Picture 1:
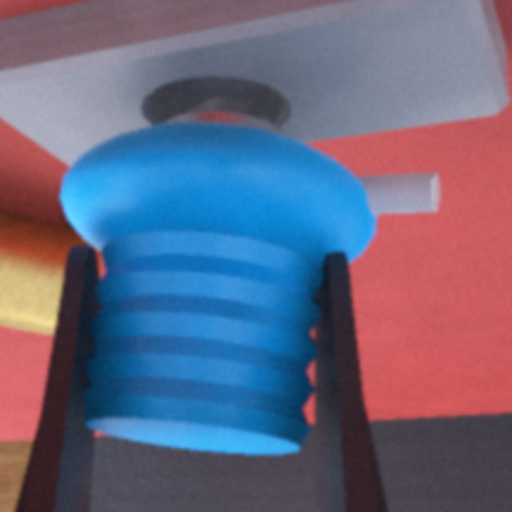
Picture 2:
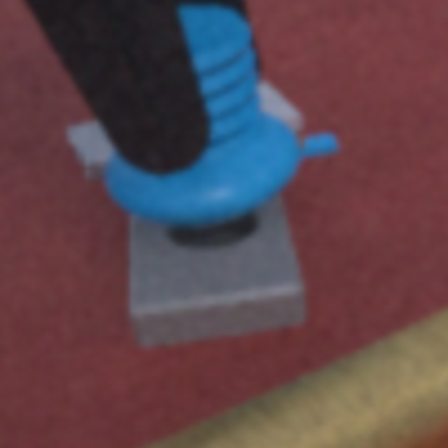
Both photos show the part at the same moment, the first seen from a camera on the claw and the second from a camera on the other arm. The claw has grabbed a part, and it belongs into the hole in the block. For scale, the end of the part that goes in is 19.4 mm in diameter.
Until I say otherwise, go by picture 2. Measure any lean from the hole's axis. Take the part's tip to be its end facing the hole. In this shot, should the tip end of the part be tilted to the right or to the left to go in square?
It should be tilted to the left.
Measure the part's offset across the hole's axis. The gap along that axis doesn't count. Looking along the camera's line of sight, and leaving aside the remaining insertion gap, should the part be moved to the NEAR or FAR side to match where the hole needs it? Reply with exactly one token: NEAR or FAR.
NEAR
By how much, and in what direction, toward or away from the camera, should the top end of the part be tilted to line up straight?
5° away from the camera
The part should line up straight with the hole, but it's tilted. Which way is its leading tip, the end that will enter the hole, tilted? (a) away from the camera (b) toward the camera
a
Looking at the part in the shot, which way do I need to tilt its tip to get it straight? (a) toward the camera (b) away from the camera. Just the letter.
a
